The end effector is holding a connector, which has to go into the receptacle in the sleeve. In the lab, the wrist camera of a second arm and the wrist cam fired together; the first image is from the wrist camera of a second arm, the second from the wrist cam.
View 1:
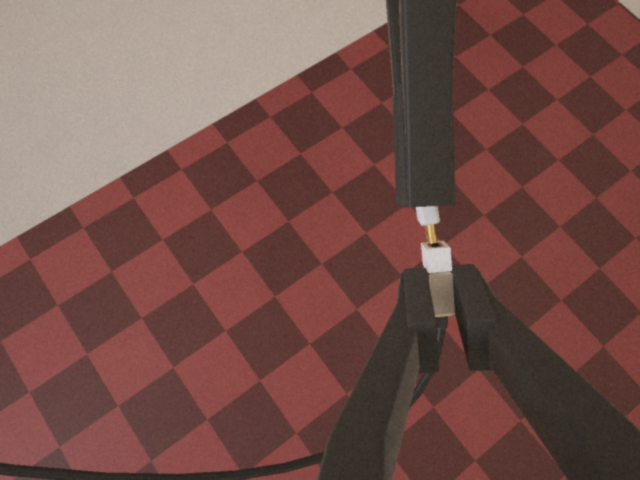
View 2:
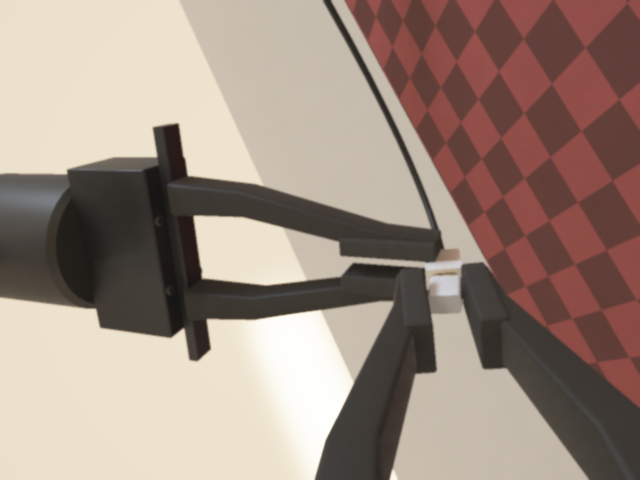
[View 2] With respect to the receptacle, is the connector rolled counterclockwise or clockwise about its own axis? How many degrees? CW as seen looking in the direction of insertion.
0°
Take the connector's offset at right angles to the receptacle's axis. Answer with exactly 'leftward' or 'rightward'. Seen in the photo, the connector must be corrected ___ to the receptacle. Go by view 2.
leftward
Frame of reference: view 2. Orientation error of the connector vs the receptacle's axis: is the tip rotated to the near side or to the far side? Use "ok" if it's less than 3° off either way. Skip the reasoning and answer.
Far side
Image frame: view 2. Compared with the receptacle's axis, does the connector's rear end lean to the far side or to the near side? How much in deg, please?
4° to the near side
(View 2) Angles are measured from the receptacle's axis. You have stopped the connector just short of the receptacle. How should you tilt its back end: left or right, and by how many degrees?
Right, 4°
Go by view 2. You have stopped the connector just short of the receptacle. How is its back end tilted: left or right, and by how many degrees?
Left, 4°
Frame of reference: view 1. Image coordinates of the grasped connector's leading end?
[431, 241]
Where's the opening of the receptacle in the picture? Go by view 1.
[435, 245]
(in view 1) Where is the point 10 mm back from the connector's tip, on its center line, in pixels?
[427, 213]
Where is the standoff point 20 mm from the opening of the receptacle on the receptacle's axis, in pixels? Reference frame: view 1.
[430, 187]
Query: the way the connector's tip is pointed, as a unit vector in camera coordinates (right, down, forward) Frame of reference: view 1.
[0.18, 0.96, 0.22]
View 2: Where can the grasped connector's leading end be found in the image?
[446, 277]
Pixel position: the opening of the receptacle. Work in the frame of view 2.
[444, 278]
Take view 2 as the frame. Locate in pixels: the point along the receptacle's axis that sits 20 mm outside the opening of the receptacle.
[447, 300]
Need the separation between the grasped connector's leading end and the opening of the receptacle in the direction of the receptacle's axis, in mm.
1.4
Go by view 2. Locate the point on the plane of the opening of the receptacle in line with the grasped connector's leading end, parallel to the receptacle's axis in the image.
[446, 276]
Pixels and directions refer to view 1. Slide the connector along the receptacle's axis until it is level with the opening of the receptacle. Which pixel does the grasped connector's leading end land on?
[431, 244]
